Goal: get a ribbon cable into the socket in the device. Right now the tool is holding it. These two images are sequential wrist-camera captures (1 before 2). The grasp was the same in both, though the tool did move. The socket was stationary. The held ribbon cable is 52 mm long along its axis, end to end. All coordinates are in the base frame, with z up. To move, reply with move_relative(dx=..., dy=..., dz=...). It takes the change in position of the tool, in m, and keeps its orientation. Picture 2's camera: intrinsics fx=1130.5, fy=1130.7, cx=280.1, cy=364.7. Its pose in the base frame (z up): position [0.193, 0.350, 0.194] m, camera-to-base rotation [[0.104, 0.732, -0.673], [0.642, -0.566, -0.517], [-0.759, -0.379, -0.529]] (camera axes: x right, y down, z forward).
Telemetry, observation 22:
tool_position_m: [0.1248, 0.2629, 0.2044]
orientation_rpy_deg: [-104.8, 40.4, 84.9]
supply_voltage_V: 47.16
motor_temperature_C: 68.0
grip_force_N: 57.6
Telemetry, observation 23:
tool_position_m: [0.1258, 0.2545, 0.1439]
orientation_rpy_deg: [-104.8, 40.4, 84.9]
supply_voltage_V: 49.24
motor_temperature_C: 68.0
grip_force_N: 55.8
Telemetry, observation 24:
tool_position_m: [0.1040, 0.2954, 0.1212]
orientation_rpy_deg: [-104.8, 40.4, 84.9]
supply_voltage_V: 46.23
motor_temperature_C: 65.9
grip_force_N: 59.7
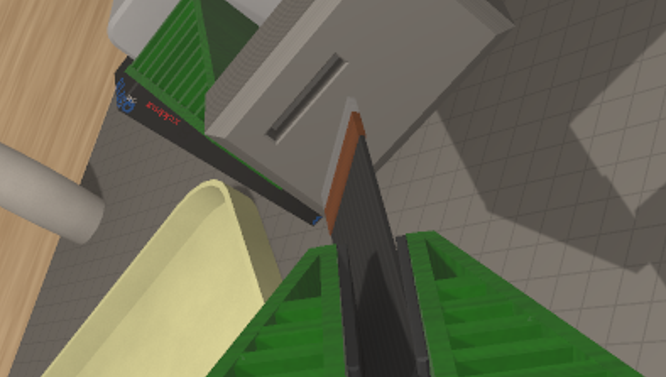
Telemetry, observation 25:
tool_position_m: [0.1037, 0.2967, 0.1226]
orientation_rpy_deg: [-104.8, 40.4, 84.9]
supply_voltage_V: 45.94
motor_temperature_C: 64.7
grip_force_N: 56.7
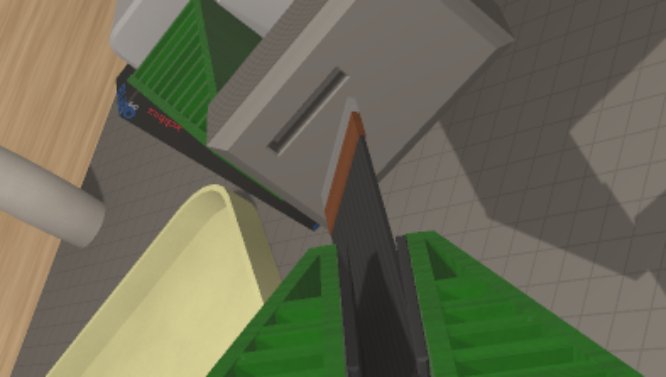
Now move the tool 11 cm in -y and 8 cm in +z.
move_relative(dx=0.0000, dy=-0.1100, dz=0.0800)
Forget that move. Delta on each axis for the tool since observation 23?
[-0.0221, 0.0422, -0.0213]
